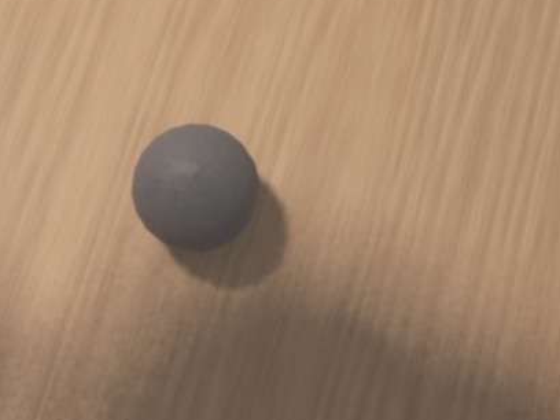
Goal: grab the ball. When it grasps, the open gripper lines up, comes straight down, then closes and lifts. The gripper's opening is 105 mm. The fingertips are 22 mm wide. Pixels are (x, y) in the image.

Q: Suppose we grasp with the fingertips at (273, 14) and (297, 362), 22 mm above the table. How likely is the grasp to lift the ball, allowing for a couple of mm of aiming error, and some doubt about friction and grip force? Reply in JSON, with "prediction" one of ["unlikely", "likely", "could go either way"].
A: {"prediction": "unlikely"}
